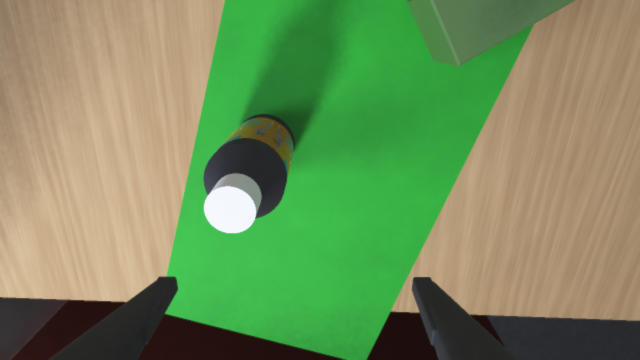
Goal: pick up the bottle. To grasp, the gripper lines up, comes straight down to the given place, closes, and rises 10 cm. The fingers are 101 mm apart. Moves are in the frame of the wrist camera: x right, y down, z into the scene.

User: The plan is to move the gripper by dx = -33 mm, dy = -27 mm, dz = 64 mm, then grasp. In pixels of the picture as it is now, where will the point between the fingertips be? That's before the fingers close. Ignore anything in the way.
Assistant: [247, 209]

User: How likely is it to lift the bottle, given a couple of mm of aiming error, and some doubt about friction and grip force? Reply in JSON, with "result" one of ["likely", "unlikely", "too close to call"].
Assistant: {"result": "too close to call"}

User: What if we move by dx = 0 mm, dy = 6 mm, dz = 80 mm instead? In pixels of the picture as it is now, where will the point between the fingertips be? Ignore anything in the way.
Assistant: [302, 258]

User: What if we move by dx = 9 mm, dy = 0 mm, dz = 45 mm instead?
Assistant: [316, 260]

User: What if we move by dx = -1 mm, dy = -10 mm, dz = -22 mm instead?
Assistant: [287, 274]

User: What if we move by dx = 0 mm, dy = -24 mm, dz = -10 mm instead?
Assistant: [293, 229]

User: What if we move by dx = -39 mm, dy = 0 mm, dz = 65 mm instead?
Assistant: [238, 253]

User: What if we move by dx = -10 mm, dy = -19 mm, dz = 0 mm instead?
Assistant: [272, 240]

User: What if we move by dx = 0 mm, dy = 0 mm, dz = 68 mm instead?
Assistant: [303, 252]

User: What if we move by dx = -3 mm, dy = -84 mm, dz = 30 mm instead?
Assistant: [293, 102]
